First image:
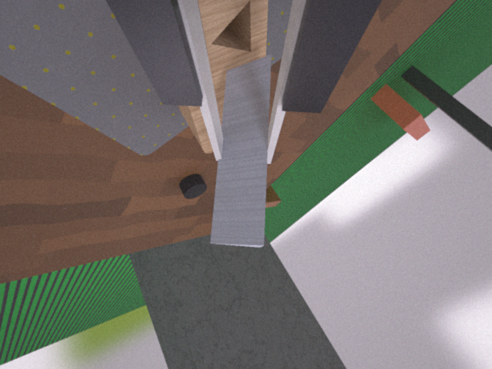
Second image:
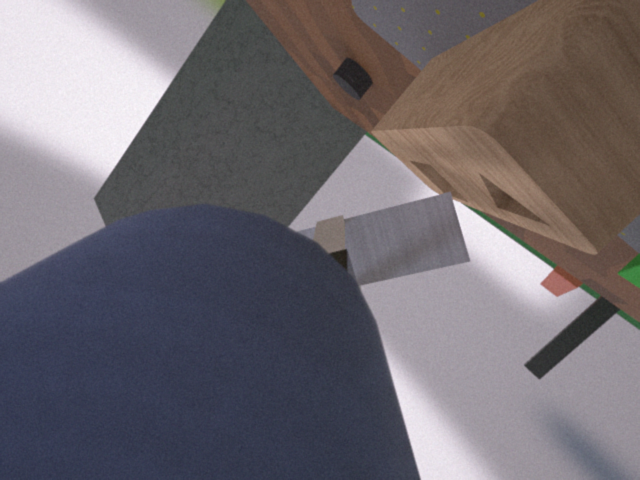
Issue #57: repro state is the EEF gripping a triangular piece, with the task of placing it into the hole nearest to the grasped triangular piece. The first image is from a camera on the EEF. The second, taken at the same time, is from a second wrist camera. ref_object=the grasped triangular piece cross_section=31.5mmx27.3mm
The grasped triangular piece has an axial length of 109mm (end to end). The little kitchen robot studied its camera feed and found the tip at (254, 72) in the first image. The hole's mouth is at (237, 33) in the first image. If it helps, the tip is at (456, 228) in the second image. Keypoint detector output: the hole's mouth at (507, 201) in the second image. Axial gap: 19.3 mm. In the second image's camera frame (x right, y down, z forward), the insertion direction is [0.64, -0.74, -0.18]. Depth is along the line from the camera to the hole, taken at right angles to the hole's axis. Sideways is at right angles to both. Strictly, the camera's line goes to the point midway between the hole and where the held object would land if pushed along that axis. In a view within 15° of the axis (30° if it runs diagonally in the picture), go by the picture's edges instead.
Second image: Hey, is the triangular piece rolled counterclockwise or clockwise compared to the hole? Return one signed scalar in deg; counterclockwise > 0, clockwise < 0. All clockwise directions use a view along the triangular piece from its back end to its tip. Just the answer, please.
0.0

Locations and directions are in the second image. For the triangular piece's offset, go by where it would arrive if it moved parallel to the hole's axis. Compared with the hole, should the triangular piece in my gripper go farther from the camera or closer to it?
It should go closer to the camera.

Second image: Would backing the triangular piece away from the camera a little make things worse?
Yes

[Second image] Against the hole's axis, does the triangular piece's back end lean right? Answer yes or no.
no

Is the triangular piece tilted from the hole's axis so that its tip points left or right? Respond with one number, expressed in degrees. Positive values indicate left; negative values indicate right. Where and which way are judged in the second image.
-33.3

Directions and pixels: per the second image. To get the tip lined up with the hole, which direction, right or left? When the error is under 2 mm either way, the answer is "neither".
right

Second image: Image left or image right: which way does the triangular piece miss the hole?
Image left
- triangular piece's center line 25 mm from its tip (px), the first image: (252, 106)
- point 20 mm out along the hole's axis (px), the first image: (253, 51)
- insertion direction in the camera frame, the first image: [-0.49, -0.78, 0.39]
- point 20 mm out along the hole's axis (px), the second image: (471, 238)
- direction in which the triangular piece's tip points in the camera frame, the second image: [0.96, -0.24, -0.17]
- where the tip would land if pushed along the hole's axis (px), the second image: (486, 196)
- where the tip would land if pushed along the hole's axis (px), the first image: (240, 55)
